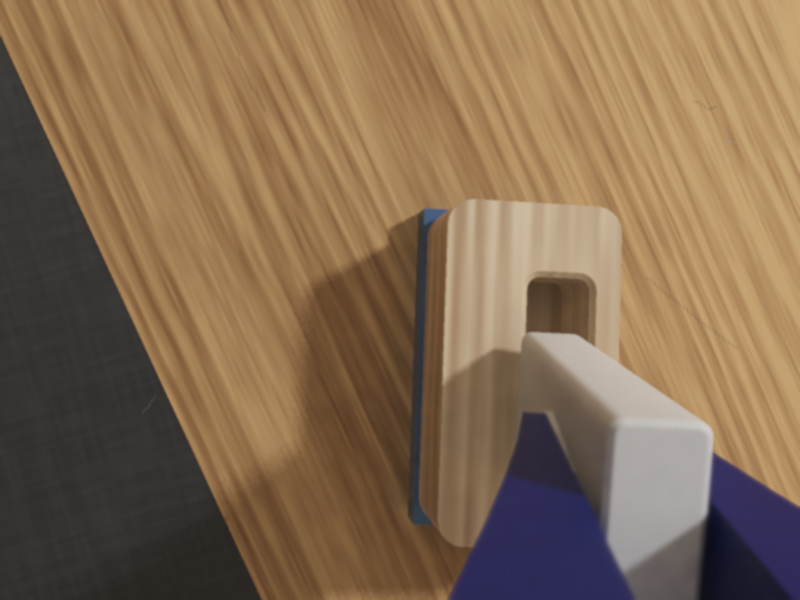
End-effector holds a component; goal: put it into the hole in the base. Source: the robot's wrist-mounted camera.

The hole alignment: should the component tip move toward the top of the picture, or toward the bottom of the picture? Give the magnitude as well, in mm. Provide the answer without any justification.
12.2 mm up
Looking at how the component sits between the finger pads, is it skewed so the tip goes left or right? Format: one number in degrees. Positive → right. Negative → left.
-1
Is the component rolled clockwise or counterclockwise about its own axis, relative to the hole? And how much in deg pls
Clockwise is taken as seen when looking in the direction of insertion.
0°
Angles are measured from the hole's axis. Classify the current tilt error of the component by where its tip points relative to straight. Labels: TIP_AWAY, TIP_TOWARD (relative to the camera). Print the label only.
TIP_AWAY
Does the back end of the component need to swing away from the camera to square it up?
Yes
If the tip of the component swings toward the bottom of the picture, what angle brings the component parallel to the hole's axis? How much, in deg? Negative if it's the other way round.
9
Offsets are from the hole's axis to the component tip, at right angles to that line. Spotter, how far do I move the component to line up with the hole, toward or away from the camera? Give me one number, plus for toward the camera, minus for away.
-1.8 mm
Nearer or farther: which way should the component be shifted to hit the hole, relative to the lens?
Farther
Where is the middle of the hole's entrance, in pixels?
(558, 355)
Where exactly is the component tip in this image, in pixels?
(546, 408)
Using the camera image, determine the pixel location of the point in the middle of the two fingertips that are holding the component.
(587, 457)
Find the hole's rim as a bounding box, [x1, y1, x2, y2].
[524, 275, 591, 434]
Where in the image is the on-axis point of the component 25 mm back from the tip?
(569, 439)
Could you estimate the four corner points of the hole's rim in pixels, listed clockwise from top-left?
(528, 275), (591, 278), (587, 434), (524, 433)
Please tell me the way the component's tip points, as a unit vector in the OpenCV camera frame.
[0.00, -0.10, 0.99]
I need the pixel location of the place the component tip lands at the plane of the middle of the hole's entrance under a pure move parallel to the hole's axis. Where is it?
(540, 406)
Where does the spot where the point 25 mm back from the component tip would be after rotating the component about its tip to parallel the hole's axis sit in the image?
(589, 422)
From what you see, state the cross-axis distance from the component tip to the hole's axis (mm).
12.3
